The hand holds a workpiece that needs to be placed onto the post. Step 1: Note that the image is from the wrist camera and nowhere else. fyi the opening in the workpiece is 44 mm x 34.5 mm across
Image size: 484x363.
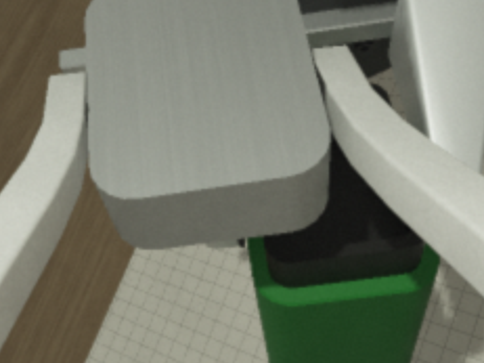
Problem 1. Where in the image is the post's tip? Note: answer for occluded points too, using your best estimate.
x=329, y=167
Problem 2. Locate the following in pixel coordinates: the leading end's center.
x=207, y=129
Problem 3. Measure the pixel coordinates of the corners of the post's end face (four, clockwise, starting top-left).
x=240, y=102, x=383, y=78, x=434, y=244, x=267, y=266
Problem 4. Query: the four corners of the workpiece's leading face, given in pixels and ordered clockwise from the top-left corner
x=105, y=53, x=287, y=21, x=336, y=226, x=115, y=256
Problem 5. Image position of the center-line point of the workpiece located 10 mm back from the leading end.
x=201, y=98
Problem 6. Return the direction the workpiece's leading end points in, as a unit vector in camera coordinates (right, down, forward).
[0.20, 0.55, 0.81]
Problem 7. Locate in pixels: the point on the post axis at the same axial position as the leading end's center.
x=329, y=96
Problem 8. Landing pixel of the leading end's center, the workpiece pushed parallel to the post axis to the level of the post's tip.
x=222, y=195
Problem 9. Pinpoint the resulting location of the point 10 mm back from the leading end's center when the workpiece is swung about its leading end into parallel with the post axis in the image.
x=200, y=99
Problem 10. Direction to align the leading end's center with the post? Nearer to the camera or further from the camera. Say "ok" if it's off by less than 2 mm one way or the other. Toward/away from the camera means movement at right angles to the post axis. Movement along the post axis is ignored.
Further
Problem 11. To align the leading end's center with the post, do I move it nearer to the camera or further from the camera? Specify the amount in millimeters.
4.6 mm further
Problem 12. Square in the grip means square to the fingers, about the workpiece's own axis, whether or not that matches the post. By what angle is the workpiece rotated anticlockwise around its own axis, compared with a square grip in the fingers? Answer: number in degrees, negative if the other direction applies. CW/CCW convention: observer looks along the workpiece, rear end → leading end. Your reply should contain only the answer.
-0.1
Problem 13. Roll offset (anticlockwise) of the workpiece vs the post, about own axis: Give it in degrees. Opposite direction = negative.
0.3
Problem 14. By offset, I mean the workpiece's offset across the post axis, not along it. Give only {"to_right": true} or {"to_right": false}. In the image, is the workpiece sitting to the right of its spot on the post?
{"to_right": false}
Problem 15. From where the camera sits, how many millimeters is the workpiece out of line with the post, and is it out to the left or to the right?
23.5 mm, to the left
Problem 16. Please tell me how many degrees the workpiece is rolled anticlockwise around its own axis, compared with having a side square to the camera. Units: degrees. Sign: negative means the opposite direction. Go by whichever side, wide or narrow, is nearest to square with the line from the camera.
-2.5
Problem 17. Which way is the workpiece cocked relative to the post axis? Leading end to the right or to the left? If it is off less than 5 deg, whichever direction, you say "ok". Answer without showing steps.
ok
